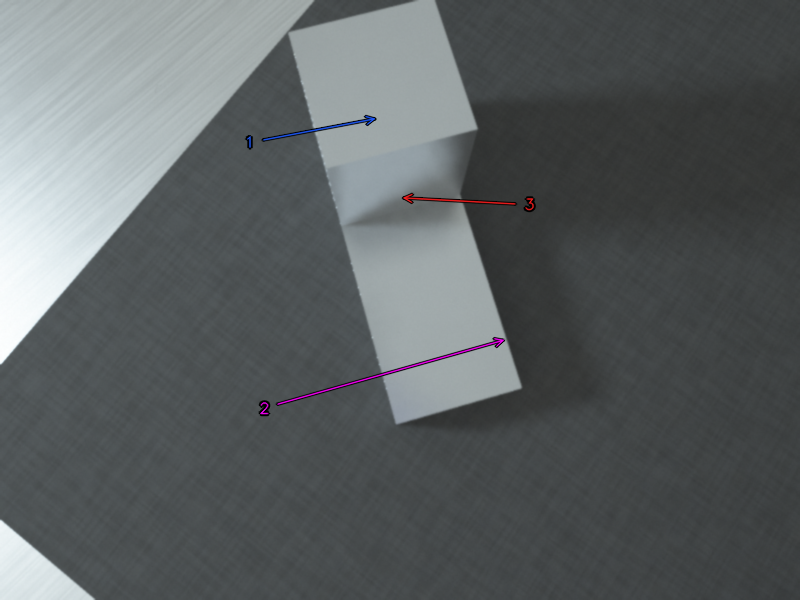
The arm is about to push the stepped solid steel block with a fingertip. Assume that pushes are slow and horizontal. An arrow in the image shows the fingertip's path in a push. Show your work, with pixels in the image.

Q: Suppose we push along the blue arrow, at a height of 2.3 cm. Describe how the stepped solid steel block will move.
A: Center of mass: (395, 180)
Path: (263, 139) to (374, 118)
Looking along the push, its line passes 3.1 cm left of the center of mass.
Pushing on the left turns it clockwise.
Answer: It slides, and turns clockwise by about 20° (seen from above).
